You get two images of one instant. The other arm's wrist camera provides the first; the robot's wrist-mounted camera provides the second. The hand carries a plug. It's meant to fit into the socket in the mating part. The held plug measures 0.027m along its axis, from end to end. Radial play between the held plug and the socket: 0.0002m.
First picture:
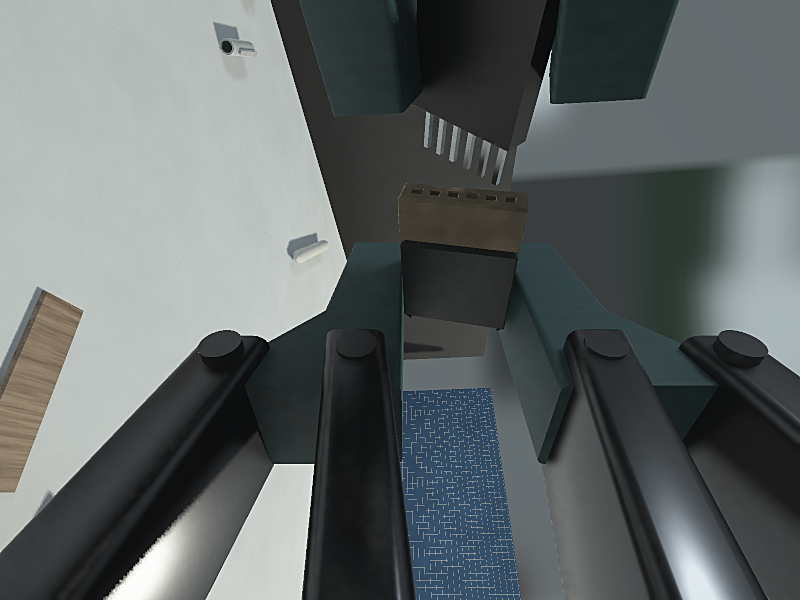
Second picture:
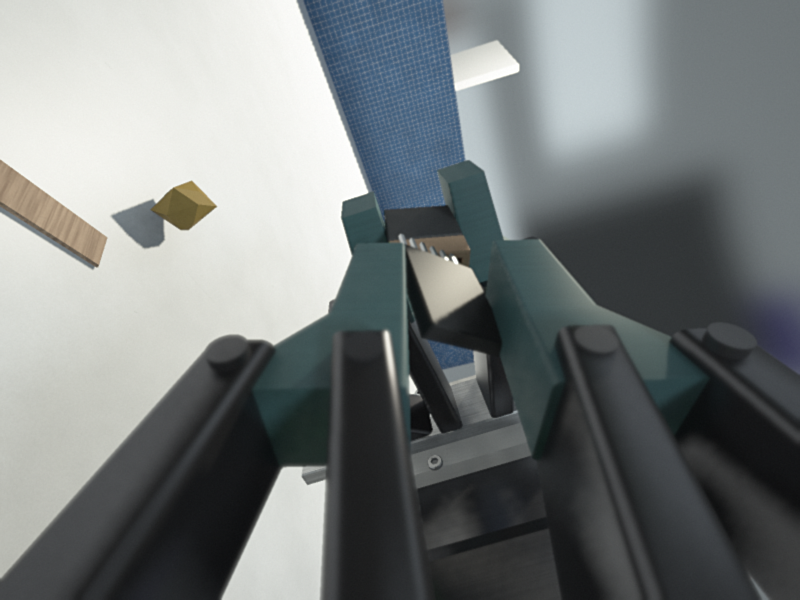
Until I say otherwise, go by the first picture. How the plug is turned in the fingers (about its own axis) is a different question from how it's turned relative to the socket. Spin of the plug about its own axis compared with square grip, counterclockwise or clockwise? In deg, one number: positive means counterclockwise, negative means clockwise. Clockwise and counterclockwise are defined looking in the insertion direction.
-32
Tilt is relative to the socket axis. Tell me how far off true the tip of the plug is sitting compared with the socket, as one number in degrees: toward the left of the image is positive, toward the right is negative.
5°
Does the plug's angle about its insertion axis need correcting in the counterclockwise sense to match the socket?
Yes.
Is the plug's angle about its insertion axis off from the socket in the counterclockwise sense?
No.
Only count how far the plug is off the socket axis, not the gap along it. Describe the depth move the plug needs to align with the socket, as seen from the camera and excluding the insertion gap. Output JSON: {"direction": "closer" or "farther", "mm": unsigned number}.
{"direction": "closer", "mm": 5.6}
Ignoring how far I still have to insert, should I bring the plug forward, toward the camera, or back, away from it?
I should bring it forward.
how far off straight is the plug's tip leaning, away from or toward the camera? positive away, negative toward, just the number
+5°
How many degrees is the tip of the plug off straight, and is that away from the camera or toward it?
5°, away from the camera
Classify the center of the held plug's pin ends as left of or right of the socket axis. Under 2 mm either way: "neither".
neither
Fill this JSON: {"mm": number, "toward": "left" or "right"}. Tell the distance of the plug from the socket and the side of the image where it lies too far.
{"mm": 0.7, "toward": "left"}
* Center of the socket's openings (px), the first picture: (462, 194)
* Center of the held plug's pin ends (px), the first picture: (459, 163)
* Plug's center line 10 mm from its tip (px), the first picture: (470, 89)
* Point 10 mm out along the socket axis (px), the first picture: (468, 117)
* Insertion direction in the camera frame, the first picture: [0.04, 0.71, 0.70]
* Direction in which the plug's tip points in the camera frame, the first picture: [-0.04, 0.63, 0.77]
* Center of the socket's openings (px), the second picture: (431, 262)
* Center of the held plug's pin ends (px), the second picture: (426, 245)
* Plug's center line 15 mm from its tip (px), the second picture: (447, 293)
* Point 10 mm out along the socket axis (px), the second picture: (439, 290)
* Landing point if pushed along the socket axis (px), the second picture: (425, 241)
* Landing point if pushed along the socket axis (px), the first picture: (458, 175)
